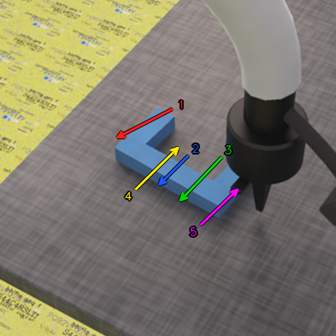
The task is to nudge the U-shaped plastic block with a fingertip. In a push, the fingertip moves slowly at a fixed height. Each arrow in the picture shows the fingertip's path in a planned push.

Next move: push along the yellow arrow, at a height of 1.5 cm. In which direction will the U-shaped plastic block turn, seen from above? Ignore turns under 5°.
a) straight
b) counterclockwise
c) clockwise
c
